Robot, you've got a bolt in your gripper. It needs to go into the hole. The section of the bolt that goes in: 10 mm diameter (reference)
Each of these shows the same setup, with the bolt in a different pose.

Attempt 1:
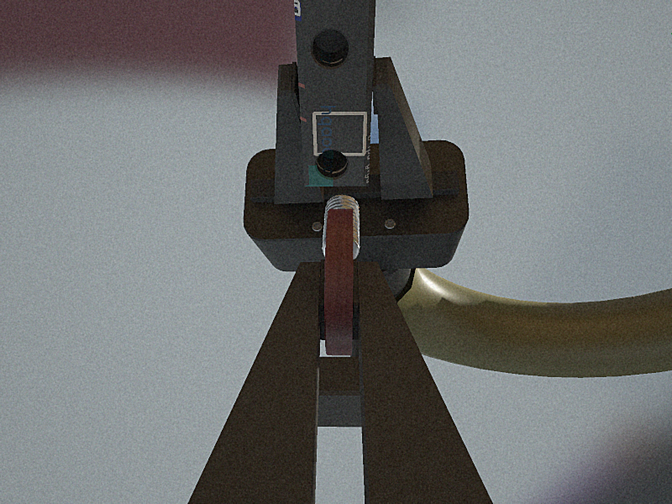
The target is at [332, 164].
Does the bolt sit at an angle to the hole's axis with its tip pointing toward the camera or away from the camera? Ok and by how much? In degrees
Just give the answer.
Toward, 1°

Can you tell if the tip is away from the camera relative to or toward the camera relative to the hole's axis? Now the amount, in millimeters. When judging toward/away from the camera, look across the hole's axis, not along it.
Toward, 2 mm

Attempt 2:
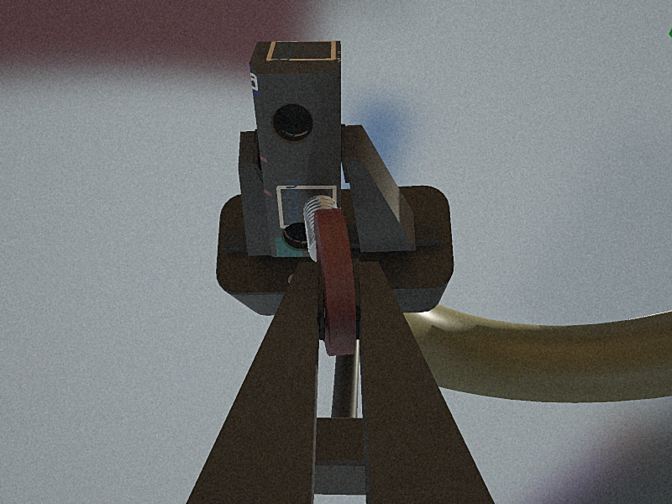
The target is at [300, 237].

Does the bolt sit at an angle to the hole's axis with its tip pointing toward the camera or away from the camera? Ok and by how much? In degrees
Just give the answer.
Away, 1°

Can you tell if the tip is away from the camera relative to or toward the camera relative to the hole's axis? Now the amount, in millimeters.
Toward, 14 mm

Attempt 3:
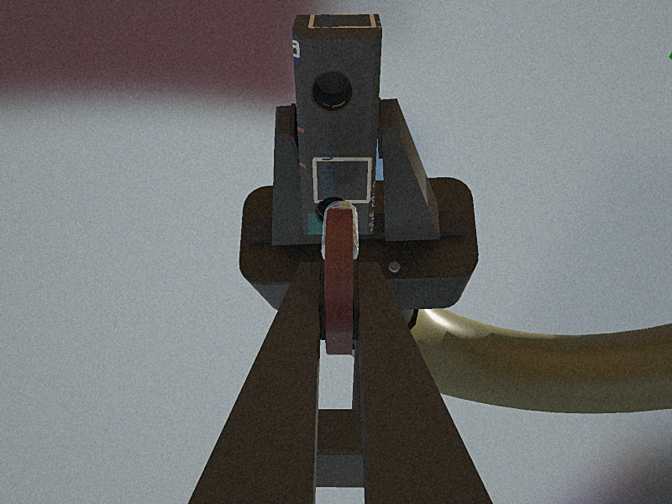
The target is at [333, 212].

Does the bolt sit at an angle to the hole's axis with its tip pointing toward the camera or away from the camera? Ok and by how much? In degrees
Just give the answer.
Away, 2°

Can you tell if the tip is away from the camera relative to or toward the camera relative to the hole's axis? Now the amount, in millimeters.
Toward, 5 mm
